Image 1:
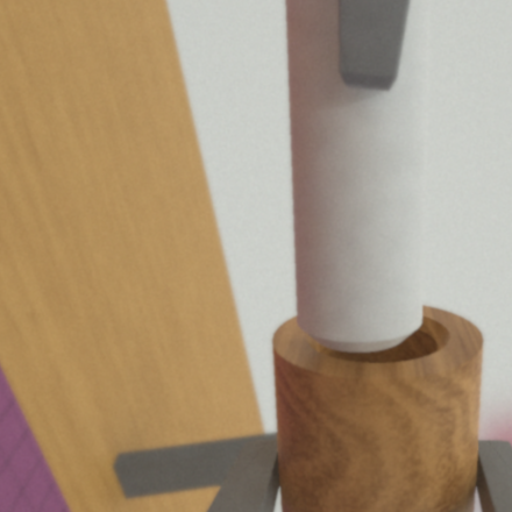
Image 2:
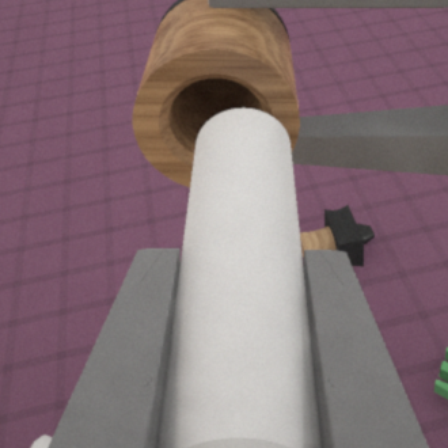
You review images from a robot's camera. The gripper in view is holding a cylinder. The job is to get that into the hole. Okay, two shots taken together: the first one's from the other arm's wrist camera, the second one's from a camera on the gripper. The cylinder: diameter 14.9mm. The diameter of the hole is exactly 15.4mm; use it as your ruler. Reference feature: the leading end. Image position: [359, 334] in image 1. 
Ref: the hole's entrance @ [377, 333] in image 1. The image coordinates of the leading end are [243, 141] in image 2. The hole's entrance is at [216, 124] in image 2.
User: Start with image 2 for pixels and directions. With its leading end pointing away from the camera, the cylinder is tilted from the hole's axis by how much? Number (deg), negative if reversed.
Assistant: 0
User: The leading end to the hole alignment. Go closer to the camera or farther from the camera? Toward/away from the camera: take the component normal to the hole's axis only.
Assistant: closer
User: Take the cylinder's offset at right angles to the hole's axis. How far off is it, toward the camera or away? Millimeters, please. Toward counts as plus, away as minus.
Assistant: -2.0 mm
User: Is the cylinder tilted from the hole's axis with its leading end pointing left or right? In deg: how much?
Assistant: 0 degrees
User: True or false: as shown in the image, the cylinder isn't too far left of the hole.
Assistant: True
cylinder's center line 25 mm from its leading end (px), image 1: [358, 117]
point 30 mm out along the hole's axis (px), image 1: [377, 86]
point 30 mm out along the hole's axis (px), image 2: [205, 262]
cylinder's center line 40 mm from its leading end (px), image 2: [240, 358]
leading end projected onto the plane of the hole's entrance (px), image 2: [243, 136]
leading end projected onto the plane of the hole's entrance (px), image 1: [359, 346]
